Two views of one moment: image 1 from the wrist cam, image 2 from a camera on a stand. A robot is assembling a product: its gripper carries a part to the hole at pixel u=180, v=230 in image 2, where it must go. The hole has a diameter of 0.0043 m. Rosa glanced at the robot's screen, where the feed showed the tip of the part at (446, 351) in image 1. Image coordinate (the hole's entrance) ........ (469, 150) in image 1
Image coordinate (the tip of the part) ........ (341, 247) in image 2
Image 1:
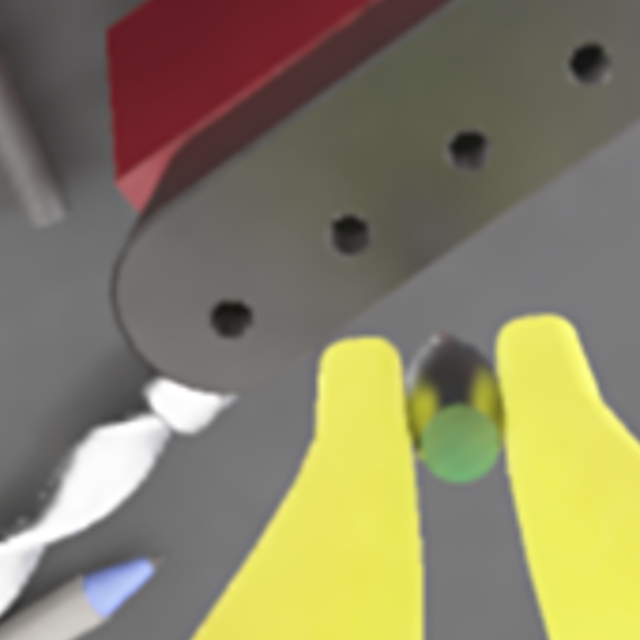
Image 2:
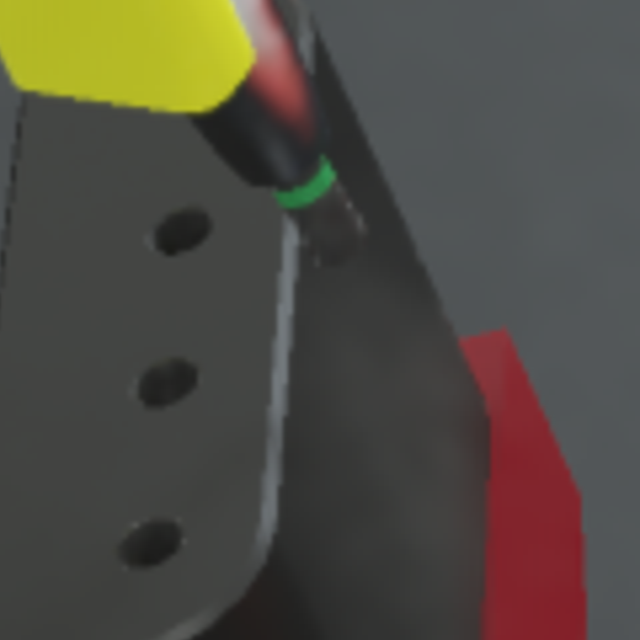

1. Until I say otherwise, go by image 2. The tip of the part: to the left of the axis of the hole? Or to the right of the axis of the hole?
Right

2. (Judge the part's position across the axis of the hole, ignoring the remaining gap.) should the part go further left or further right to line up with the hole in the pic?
further left

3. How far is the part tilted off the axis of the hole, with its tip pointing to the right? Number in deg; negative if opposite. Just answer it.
5.0

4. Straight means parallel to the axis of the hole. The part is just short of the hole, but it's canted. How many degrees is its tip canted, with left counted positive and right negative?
-5.0°

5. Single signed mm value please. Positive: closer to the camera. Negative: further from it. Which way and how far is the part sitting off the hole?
17

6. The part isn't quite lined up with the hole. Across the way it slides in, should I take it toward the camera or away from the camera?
away

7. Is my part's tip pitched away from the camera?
No.

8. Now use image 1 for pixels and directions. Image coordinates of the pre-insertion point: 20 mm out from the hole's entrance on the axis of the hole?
(484, 201)

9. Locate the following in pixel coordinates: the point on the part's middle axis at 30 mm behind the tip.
(458, 436)

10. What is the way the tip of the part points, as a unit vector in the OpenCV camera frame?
[-0.08, -0.12, 0.99]

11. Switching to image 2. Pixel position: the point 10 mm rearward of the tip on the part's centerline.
(270, 127)

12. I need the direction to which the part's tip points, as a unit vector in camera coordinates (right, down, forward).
[0.42, 0.71, 0.56]

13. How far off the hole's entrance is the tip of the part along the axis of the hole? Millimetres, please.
6 mm

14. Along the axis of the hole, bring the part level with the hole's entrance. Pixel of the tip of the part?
(373, 316)

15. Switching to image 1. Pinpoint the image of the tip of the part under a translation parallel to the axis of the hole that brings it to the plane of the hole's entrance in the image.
(443, 331)

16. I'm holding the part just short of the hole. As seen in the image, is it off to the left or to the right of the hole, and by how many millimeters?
To the left, 6 mm

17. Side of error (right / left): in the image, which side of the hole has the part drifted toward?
Left
